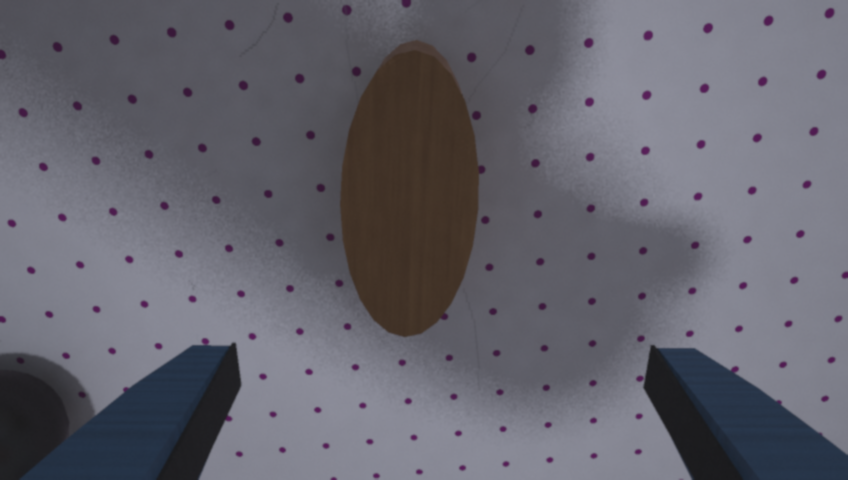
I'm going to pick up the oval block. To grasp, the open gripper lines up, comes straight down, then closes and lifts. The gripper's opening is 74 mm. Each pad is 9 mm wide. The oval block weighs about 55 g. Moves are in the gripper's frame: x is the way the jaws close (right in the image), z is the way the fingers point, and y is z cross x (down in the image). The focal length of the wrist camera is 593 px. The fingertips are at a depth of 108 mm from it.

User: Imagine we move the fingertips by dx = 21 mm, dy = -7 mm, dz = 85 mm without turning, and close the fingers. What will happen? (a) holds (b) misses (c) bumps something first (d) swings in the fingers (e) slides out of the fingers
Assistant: c

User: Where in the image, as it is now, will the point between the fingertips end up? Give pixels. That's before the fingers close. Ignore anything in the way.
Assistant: [502, 186]

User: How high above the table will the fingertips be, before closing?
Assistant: 17 mm
